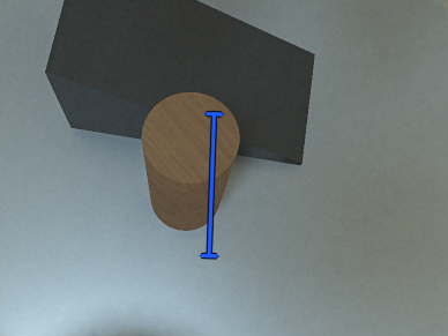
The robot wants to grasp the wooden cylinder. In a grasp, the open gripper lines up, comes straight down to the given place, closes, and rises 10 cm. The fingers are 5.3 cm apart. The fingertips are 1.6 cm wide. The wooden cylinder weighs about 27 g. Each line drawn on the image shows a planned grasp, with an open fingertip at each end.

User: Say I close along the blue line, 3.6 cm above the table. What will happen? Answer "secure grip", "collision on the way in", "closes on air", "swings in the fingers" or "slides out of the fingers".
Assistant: secure grip
